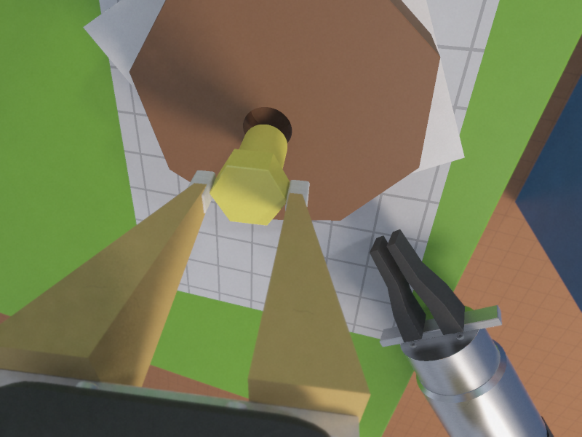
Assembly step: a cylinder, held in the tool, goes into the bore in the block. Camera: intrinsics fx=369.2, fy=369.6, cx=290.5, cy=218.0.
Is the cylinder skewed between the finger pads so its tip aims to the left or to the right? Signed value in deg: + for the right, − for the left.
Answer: 0

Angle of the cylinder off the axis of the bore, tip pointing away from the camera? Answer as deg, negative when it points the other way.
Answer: 7

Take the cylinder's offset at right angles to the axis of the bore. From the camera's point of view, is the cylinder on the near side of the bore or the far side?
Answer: The far side.

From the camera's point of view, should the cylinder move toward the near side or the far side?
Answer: Toward the near side.
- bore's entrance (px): (267, 129)
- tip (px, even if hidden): (265, 144)
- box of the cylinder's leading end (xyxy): [246, 125, 285, 161]
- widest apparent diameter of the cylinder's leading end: 39 px
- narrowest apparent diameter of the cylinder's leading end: 34 px
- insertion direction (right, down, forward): [0.11, -0.72, 0.69]
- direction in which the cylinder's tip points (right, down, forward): [0.11, -0.63, 0.77]
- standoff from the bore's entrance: 7.9 mm
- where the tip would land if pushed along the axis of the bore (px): (268, 136)
